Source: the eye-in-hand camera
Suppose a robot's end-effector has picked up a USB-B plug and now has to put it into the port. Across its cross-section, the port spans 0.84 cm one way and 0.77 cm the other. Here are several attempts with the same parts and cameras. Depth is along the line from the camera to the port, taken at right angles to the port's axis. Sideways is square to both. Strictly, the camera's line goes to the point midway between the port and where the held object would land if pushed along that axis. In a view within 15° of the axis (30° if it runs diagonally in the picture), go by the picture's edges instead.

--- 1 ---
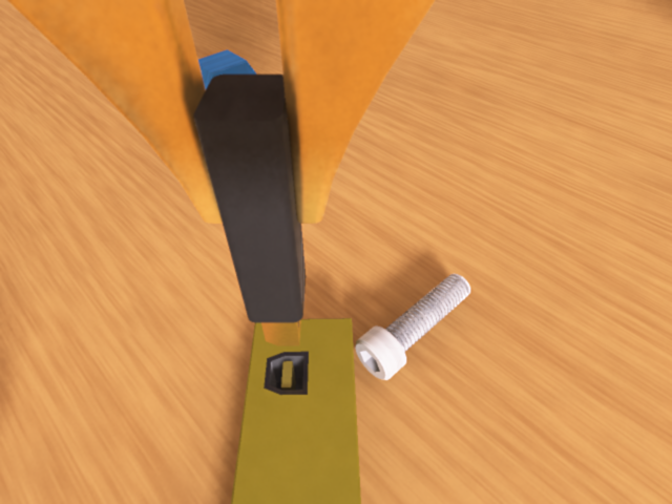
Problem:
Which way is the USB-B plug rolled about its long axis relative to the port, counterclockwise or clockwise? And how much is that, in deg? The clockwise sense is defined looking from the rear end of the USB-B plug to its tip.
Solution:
Clockwise, 1 degree

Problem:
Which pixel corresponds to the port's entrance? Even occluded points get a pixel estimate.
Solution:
(286, 372)

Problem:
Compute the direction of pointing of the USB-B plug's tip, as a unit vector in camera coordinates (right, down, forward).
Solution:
[0.00, 0.70, 0.72]

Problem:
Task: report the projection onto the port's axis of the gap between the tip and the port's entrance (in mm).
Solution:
11.1 mm

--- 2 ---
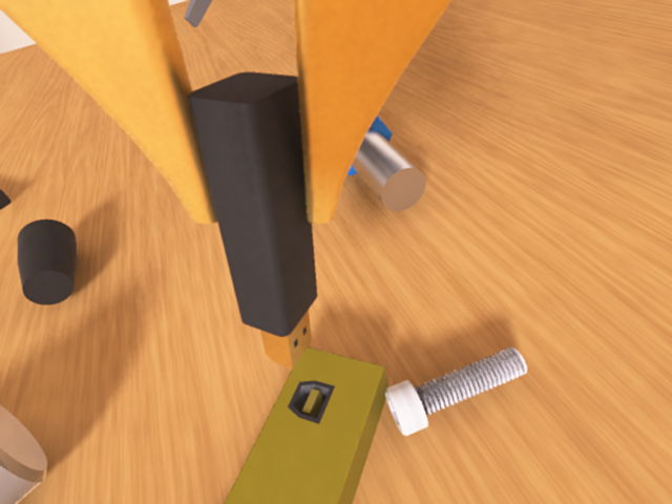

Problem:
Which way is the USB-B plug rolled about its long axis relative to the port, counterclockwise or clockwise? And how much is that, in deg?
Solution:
Clockwise, 3 degrees

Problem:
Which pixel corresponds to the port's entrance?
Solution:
(310, 399)

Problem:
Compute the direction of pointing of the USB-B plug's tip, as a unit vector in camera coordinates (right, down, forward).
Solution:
[0.03, 0.80, 0.60]

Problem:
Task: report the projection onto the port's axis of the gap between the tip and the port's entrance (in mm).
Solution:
27.7 mm

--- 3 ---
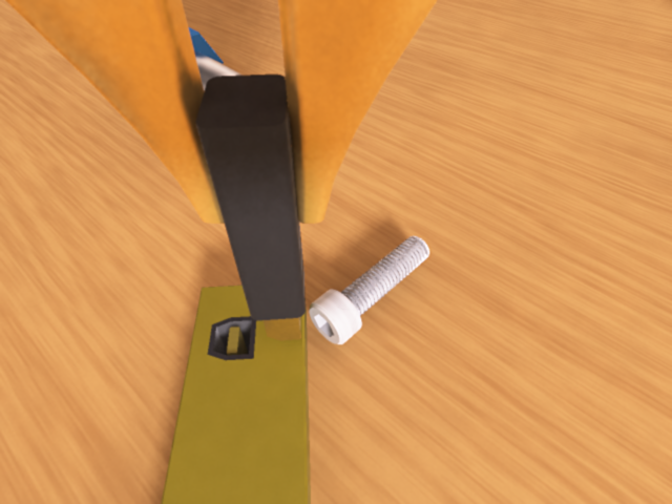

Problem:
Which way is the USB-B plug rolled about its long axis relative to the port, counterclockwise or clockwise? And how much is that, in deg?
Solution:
Counterclockwise, 1 degree

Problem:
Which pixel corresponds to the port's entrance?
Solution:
(232, 337)

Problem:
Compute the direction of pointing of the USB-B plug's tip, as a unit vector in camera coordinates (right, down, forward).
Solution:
[0.00, 0.66, 0.75]

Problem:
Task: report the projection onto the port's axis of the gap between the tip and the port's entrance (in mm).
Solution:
1.1 mm

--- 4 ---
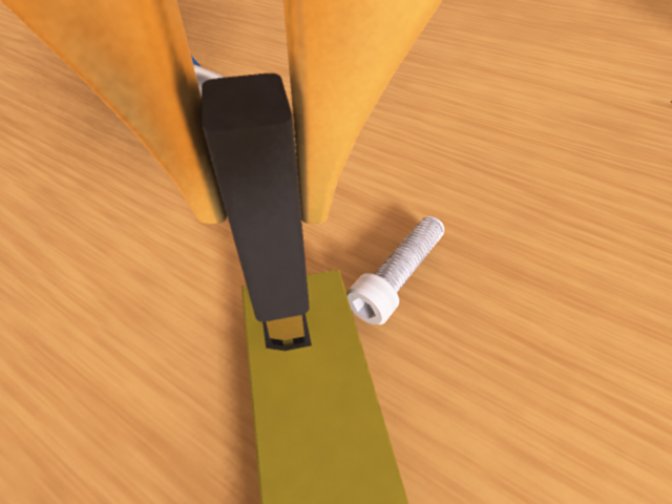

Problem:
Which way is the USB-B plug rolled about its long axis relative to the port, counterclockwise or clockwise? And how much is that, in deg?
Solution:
0 degrees

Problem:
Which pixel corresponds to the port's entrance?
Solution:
(286, 329)

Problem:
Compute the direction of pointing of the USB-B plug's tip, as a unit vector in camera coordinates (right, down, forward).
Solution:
[0.00, 0.66, 0.75]

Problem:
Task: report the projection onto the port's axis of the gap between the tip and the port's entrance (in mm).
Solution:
2.2 mm

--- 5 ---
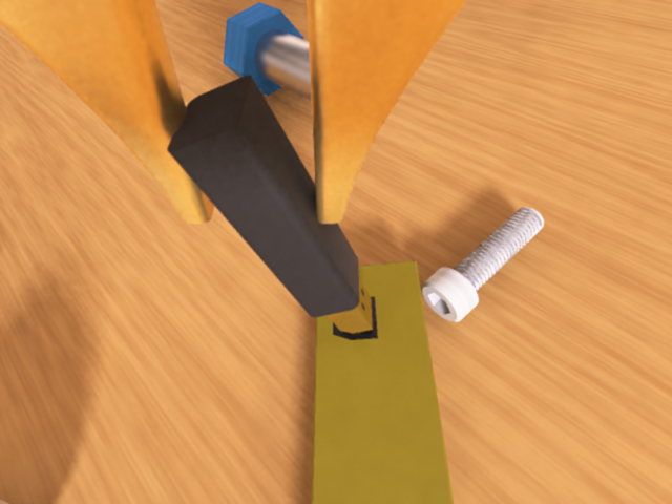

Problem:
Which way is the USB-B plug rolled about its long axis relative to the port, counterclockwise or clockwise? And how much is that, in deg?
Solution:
0 degrees

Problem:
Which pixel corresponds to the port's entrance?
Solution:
(354, 318)

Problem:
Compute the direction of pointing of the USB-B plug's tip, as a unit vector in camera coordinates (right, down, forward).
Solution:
[0.38, 0.60, 0.70]

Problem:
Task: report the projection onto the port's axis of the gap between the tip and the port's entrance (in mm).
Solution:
3.9 mm

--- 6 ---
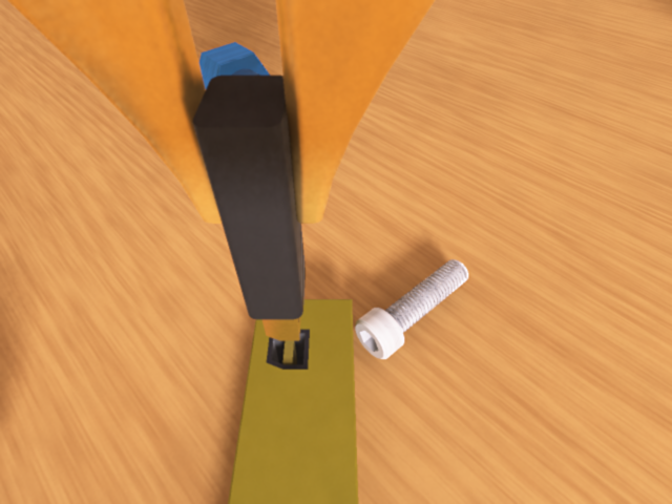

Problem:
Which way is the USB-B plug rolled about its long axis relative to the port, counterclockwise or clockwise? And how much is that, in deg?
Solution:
0 degrees

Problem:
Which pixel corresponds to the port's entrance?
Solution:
(288, 348)

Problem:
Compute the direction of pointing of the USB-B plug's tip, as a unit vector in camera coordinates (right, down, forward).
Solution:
[0.00, 0.66, 0.75]

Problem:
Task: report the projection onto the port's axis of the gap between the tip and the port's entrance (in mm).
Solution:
10.8 mm

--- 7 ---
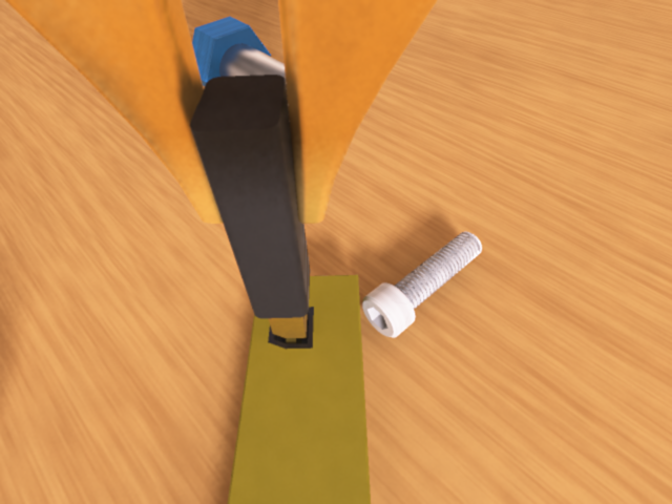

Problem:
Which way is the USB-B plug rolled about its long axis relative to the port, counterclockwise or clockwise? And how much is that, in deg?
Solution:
0 degrees

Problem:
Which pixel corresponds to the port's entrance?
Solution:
(291, 327)

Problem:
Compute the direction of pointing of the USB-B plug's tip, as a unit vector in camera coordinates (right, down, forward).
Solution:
[0.03, 0.65, 0.76]

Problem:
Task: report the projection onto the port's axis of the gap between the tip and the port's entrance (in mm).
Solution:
2.0 mm
